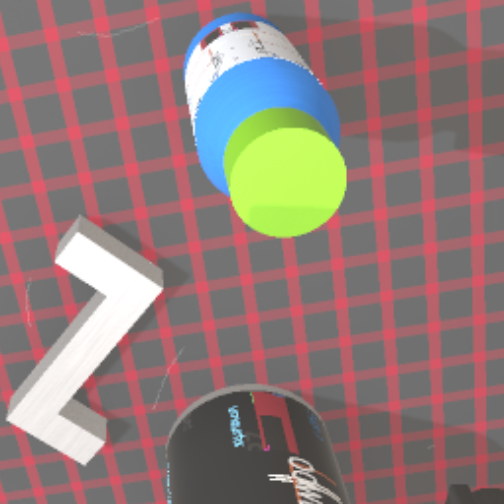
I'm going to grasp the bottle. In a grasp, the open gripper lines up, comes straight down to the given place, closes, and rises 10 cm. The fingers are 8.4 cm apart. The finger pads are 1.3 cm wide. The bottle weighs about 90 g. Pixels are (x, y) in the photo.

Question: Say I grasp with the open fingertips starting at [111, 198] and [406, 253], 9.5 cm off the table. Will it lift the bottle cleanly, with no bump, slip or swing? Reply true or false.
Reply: false
